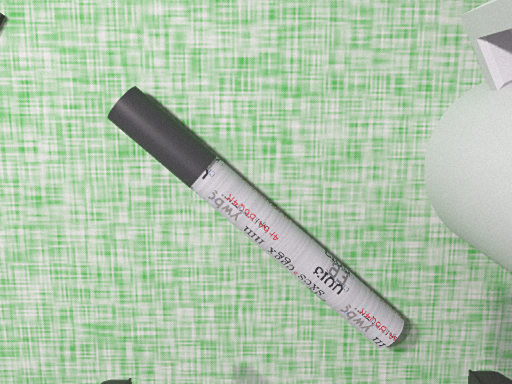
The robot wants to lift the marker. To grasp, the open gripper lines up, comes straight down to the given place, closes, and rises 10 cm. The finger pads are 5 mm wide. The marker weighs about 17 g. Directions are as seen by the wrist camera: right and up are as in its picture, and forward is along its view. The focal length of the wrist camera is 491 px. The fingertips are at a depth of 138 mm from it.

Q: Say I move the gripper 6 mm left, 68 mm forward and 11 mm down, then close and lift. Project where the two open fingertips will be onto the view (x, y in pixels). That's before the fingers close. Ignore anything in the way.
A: [158, 347] and [382, 341]

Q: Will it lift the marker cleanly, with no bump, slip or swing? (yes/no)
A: no

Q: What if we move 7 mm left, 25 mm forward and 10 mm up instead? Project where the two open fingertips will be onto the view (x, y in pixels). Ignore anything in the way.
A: [131, 326] and [415, 319]
